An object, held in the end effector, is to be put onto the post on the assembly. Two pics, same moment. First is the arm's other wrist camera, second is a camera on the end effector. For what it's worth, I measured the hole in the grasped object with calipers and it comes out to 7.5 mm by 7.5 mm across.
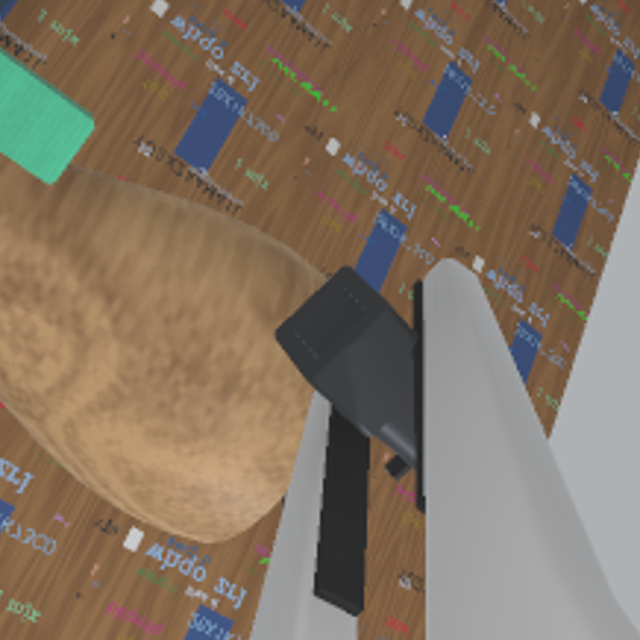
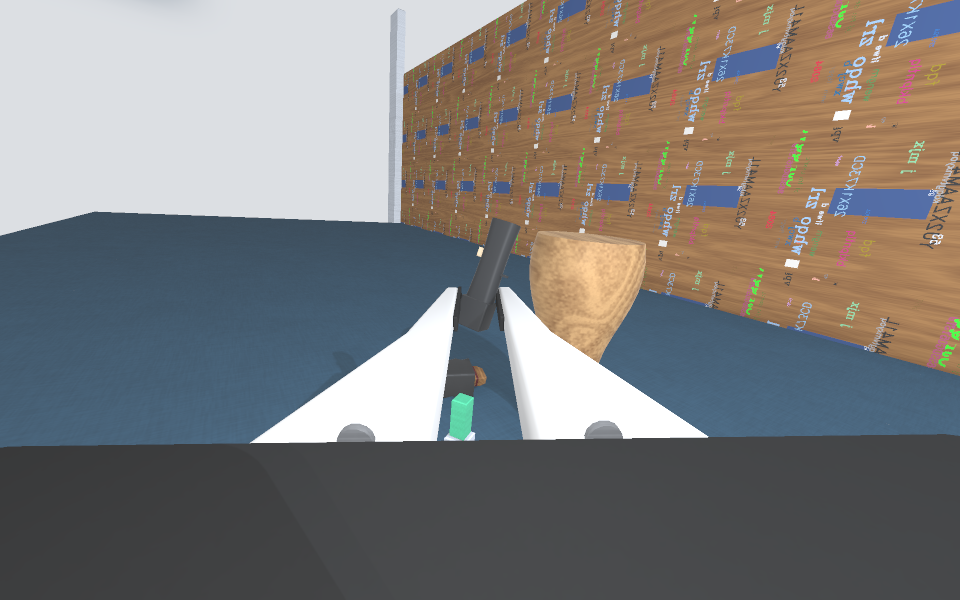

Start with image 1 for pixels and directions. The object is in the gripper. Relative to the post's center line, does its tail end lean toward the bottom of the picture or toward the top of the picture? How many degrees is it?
Down, 8°
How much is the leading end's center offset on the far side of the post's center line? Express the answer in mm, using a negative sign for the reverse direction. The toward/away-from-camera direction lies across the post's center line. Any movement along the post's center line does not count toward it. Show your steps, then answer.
Image 1: leading end at [327, 320], post at [74, 150]
Image 2: leading end at [471, 325], post at [463, 398]
Let g be the gap along the axis, d the offset away from image 1's camera, and s the offset downward in image 1
s ≈ -0.8 mm
In image 1 it looks 31.7 mm out along the axis: 1.0 g - 0.08 d = 31.7
In image 2 it looks 28.9 mm out along the axis: 0.85 g + 0.45 d - 0.27 s = 28.9
Solving: g = 32.0 mm, d = 3.4 mm
Answer: 3.4
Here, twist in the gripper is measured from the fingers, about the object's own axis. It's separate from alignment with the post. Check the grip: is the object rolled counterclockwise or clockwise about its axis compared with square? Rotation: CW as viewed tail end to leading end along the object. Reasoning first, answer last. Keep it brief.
Across its leading end, its midline runs from [288, 357] to [367, 282]
Square in the fingers, that would run from [284, 344] to [373, 294]
So it's rolled about 23° clockwise
Answer: Clockwise
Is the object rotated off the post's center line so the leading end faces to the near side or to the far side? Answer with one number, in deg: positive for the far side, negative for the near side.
-13
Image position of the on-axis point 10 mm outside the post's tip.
[162, 212]
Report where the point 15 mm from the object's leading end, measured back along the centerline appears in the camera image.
[399, 393]
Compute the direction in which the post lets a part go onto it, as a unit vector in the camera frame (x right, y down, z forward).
[-0.75, -0.54, -0.37]
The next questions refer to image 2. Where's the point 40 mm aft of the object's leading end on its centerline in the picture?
[503, 231]
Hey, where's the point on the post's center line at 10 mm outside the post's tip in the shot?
[464, 377]
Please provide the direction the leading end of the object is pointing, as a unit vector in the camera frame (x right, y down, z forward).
[-0.32, 0.94, 0.14]
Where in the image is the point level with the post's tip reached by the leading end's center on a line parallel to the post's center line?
[465, 394]
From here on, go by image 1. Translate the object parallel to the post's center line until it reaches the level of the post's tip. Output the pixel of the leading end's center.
[77, 141]
